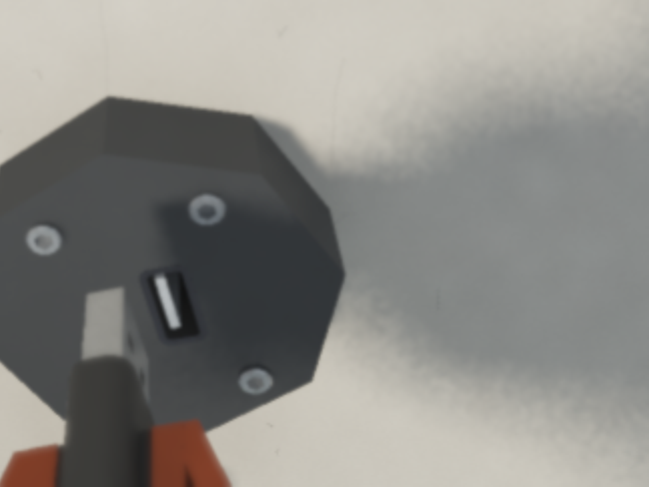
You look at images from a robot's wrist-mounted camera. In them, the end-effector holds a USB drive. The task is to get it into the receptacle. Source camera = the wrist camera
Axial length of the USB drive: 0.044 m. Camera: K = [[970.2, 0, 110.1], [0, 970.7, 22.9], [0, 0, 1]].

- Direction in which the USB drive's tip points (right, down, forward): [0.03, -0.42, 0.91]
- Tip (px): [118, 328]
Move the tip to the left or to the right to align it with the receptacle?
Right
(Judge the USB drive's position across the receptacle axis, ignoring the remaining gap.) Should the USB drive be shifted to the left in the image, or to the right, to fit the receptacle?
It should be shifted to the right.
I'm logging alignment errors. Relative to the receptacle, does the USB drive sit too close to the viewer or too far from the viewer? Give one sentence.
It sits too close to the viewer.
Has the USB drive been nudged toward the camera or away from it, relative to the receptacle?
Toward it
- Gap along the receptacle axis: 20.0 mm
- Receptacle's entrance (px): [173, 306]
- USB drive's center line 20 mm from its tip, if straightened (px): [110, 474]
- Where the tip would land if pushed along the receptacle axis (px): [124, 220]
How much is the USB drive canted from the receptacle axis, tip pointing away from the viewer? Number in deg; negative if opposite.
2
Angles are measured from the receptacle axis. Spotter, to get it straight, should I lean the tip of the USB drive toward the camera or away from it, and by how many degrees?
Toward the camera, 2°
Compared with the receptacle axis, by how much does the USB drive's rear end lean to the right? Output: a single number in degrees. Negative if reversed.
1
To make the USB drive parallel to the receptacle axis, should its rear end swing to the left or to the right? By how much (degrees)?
Left, 1 deg
